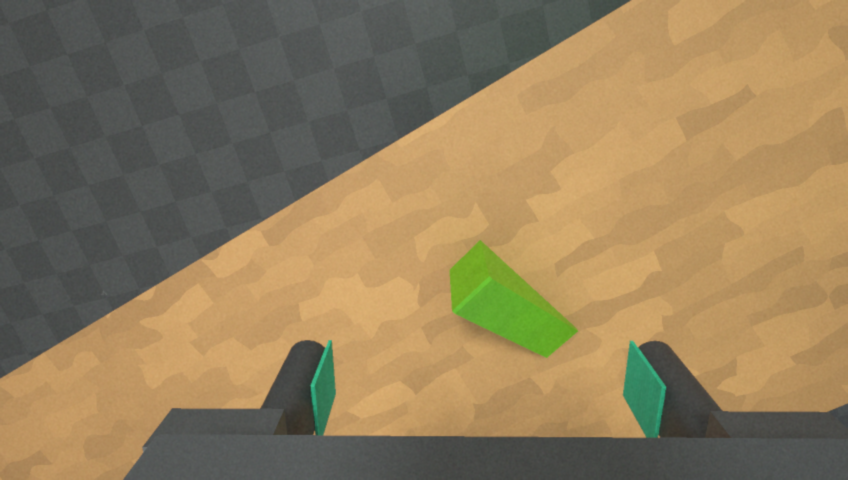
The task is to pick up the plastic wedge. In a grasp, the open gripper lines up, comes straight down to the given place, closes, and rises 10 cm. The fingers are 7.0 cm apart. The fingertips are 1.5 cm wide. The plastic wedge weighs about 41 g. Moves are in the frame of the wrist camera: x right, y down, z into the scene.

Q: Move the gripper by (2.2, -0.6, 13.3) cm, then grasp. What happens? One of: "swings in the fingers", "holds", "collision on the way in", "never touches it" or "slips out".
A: holds

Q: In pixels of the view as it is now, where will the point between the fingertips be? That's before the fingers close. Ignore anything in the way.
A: (495, 290)

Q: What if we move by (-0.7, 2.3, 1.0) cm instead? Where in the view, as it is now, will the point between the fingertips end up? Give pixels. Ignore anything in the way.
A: (446, 446)

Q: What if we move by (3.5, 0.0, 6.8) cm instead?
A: (553, 322)
